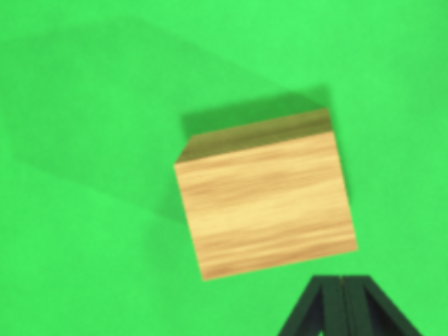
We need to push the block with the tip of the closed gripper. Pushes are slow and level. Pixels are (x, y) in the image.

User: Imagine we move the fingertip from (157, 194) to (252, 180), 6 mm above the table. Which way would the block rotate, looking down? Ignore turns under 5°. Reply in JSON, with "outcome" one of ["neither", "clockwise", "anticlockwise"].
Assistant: {"outcome": "neither"}
